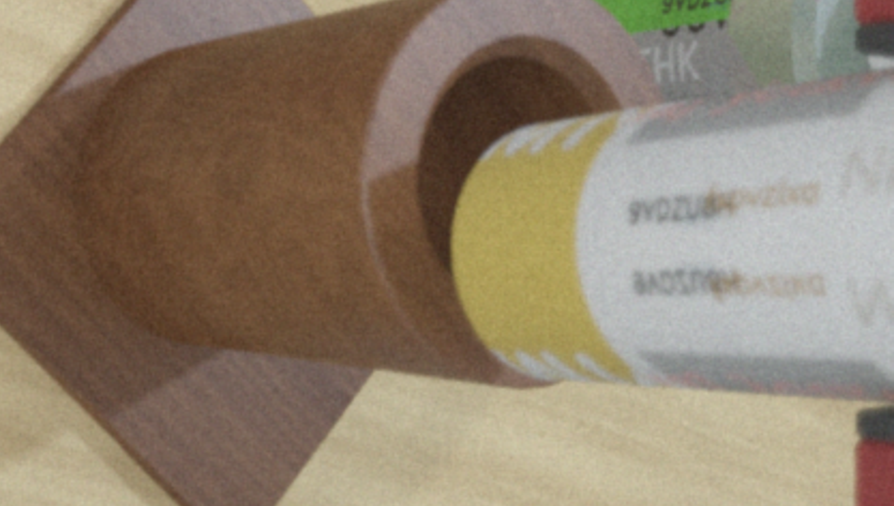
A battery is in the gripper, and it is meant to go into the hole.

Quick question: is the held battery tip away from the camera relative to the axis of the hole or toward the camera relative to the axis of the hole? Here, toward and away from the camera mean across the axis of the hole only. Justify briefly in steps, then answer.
Tip at (553, 251), hole at (531, 181)
Gap along the axis ≈ 7.8 mm
Pushed straight in, it lands at (496, 250)
Its miss has a component of 36.1 px toward the camera
Scale that way ≈ 7.07 px/mm
Offset = 36.1 / 7.07 = 5.1 mm
Answer: toward
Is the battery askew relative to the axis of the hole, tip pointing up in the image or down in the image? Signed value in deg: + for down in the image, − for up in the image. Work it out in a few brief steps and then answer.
Tip at (553, 251)
30 mm back along its center line: (827, 238)
If it were straight, that would be at (838, 256)
The difference has a component of 18.1 px up in the image
At about 12.22 px/mm, that's 18.1 / 12.22 = 1.5 mm
Its tail end leans asin(1.5 / 30) = 3° that way, so its tip points down in the image
Answer: 3
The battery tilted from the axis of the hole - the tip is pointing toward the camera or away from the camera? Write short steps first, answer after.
If it were straight, the battery would be seen about 46° from end-on
It's seen about 44° from end-on
Its tail end leans 46 - 44 = 2° toward the camera, so its tip points away from the camera
Answer: away
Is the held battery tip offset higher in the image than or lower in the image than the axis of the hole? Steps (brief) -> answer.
Tip at (553, 251), hole at (531, 181)
Gap along the axis ≈ 7.8 mm
Pushed straight in, it lands at (496, 250)
Its miss has a component of 68.9 px down in the image
Scale that way ≈ 9.29 px/mm
Offset = 68.9 / 9.29 = 7.4 mm
Answer: lower
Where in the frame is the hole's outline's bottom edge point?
(533, 309)
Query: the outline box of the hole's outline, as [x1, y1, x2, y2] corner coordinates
[431, 54, 624, 309]
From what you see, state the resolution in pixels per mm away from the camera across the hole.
7.0
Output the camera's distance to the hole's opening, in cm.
16.2 cm
